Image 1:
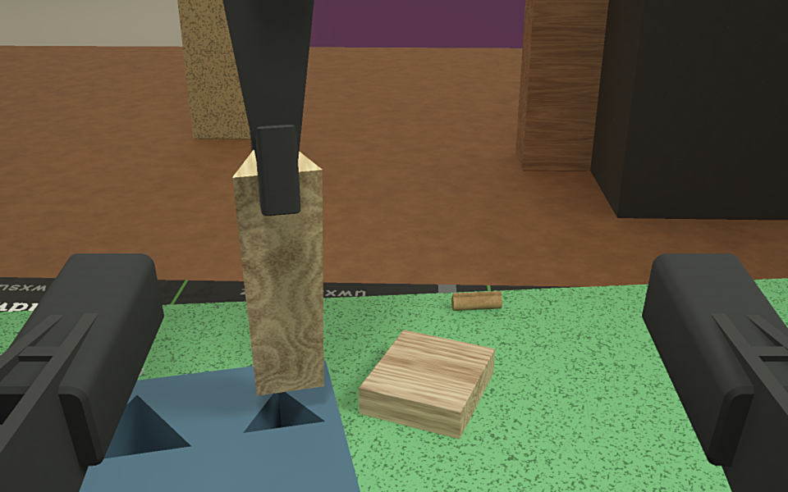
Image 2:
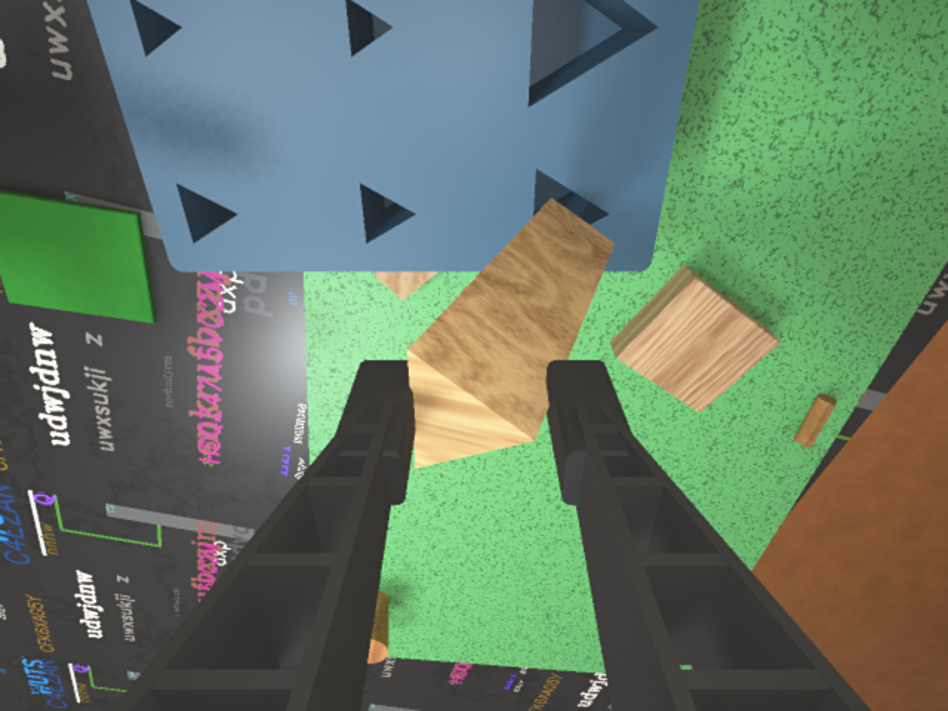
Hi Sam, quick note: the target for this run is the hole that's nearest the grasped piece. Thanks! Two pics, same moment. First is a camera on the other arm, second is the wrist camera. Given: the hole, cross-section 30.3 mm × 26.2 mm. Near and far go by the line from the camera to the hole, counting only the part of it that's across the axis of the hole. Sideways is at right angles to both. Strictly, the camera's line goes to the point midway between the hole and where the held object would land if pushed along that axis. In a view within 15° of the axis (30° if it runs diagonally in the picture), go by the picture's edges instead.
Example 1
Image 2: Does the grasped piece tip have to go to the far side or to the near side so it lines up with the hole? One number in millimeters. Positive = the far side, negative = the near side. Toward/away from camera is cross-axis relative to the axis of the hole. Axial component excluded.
-4
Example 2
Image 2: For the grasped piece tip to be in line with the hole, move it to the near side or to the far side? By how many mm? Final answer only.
near side, 4 mm
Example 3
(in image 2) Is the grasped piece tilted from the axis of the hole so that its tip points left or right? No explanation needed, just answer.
right
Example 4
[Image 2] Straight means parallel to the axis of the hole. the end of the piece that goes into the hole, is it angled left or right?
right
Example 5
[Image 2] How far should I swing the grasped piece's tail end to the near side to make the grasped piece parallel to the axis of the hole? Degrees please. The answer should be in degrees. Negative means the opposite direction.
-10
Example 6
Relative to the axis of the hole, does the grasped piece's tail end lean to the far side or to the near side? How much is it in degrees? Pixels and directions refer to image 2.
near side, 10°
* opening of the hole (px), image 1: [282, 413]
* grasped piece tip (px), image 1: [288, 375]
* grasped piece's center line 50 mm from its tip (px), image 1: [282, 283]
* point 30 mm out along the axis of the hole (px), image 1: [277, 345]
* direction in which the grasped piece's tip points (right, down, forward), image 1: [-0.06, 0.72, 0.69]
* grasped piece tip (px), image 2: [570, 238]
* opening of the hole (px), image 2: [558, 214]
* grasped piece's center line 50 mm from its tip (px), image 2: [530, 299]
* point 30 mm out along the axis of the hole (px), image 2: [572, 243]
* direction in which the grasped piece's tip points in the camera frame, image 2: [0.34, -0.48, 0.81]
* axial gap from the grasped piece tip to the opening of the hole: 15 mm
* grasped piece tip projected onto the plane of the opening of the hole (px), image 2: [563, 223]
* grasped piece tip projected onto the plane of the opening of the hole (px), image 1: [290, 408]
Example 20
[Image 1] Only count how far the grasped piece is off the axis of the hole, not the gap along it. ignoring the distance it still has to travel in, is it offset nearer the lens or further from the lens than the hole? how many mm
further from the lens, 2 mm
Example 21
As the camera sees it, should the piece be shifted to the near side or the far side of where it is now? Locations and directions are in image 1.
the near side
